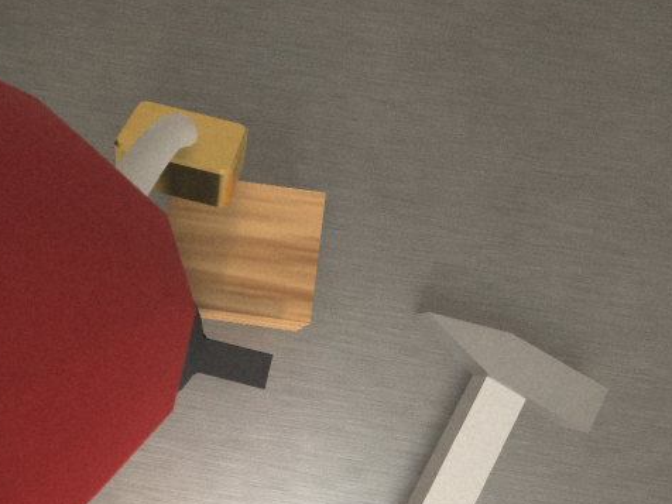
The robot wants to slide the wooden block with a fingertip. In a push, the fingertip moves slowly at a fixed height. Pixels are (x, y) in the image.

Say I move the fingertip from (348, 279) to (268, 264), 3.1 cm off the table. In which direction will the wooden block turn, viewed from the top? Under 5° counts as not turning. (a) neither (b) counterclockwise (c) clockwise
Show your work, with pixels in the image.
In the image, it goes mostly left.
The center of mass is at (241, 260).
The push's line passes through the center of mass.
Pushing left, through the center of mass, slides it with almost no turn.
Answer: a
